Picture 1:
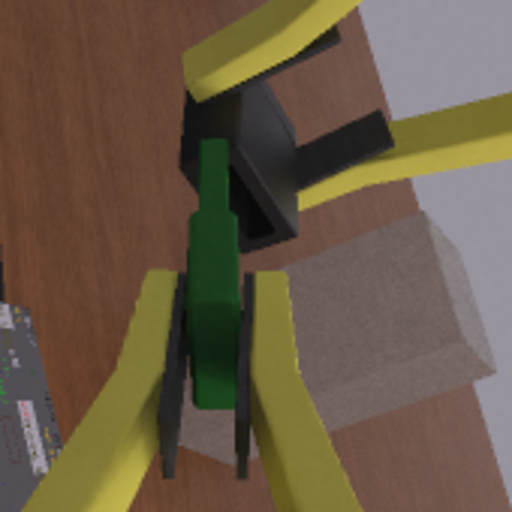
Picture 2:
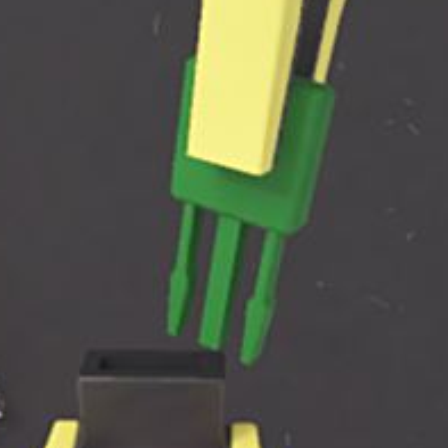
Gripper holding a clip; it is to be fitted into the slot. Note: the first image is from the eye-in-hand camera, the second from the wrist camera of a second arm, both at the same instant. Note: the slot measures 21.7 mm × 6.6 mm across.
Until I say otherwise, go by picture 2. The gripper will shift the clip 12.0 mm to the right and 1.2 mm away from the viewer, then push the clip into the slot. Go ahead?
No. That move goes the wrong way. Swing the clip's back end 8° to the left and 7° away from the viewer, pivoting on its tip. Turn it 25° anticlockwise, as seen from its back end. Shift the clip 12.0 mm to the left and 1.2 mm away from the viewer. Then push it straight in.
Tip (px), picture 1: (215, 180)
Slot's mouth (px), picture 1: (240, 203)
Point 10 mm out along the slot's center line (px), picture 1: (238, 238)
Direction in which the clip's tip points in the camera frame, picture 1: [-0.05, -0.59, 0.81]
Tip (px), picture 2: (213, 343)
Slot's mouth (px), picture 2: (153, 363)
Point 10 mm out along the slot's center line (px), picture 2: (152, 317)
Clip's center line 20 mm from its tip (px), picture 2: (230, 249)
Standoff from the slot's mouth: 5.0 mm
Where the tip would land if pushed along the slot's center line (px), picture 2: (213, 366)
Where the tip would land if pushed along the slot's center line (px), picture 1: (216, 162)
